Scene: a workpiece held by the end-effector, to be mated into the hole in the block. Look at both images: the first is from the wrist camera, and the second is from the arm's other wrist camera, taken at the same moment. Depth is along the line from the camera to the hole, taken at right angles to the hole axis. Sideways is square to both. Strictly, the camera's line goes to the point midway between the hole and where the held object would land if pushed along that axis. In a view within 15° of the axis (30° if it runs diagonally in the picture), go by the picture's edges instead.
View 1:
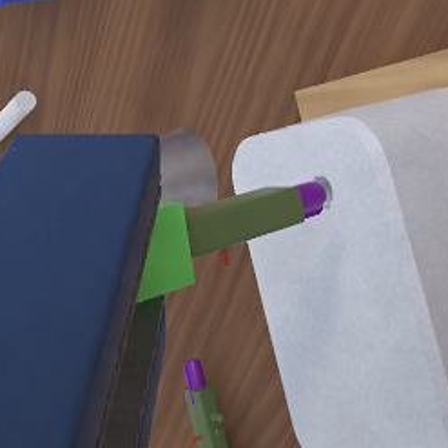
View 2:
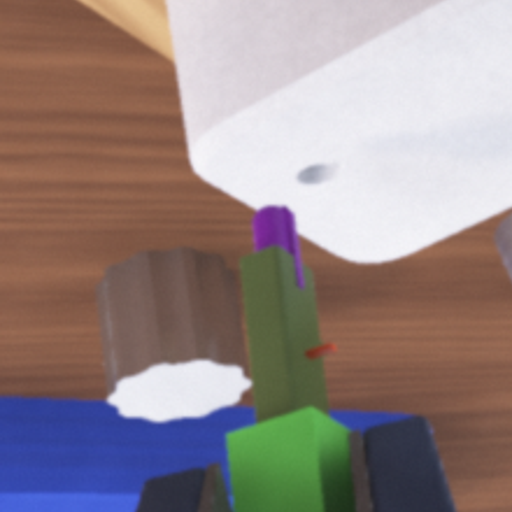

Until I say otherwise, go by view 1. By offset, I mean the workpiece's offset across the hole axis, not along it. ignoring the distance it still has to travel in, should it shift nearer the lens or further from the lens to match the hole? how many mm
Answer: further from the lens, 9 mm
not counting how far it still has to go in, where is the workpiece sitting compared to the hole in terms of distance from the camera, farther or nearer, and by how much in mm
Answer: nearer, 9 mm
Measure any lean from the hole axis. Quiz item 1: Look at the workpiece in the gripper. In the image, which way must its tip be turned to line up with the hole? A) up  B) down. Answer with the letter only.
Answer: A
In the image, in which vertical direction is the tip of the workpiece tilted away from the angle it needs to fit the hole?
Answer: Down
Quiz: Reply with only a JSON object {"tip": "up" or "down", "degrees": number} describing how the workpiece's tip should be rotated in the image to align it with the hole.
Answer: {"tip": "up", "degrees": 2}
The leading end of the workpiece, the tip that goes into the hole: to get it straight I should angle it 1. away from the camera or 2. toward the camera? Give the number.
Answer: 2
